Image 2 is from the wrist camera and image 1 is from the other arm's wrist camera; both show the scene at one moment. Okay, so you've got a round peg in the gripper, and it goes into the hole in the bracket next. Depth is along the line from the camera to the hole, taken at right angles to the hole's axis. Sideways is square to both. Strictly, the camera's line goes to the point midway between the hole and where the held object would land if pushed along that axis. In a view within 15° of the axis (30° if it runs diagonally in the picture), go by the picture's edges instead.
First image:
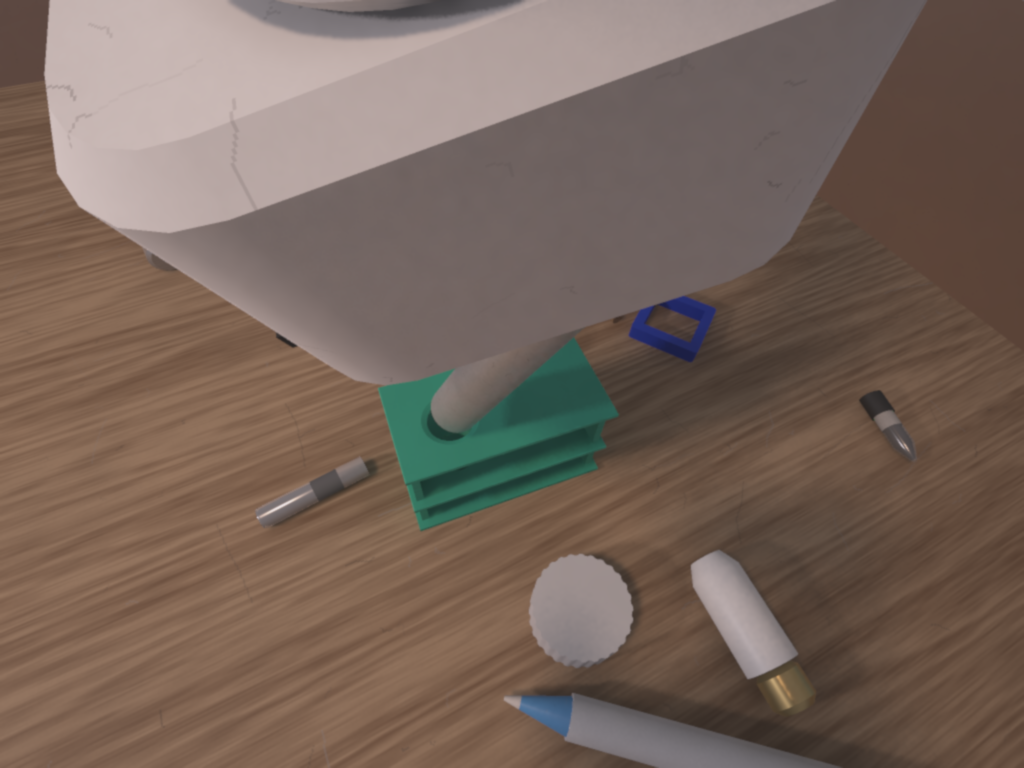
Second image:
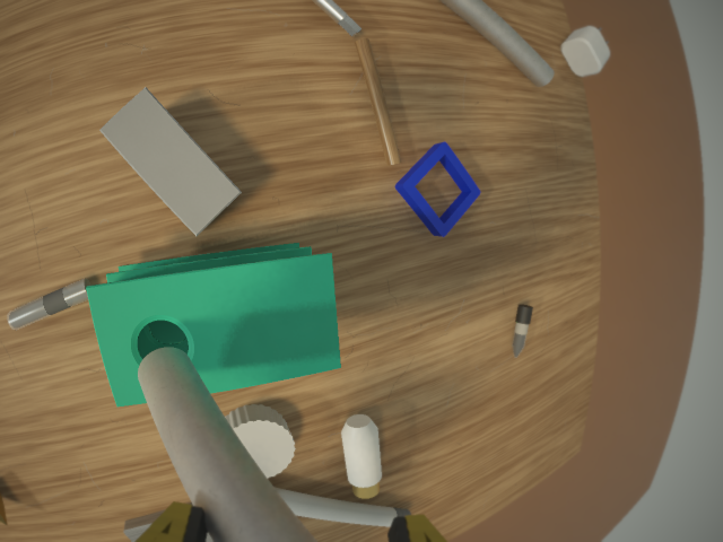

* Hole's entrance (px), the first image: [450, 418]
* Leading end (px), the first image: [455, 409]
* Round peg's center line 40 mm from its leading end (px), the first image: [500, 361]
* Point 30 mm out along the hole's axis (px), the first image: [444, 370]
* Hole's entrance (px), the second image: [162, 347]
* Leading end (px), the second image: [165, 371]
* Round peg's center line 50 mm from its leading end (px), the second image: [238, 505]
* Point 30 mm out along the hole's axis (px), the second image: [150, 387]
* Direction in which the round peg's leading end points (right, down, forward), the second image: [-0.63, -0.39, 0.67]
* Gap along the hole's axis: 11.8 mm
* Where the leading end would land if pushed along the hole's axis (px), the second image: [168, 357]
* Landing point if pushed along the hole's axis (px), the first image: [456, 426]

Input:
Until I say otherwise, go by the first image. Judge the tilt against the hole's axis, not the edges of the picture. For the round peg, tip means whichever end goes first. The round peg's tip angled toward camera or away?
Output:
away

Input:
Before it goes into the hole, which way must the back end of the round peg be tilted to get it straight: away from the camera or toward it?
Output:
The back end must be tilted 14° away from the camera.

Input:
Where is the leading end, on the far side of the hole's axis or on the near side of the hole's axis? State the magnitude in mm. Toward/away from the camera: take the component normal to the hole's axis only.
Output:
Near side, 3.4 mm

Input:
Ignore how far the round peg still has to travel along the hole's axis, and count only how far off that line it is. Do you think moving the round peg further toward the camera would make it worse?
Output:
Yes

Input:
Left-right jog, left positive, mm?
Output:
2.0 mm

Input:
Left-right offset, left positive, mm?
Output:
-2.0 mm

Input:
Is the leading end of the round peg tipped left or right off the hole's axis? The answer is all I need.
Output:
Left

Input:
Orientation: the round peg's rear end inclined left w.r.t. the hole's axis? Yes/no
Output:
No

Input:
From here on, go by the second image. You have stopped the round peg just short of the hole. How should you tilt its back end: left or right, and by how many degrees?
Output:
Left, 23°

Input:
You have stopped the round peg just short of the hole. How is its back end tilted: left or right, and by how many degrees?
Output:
Right, 23°
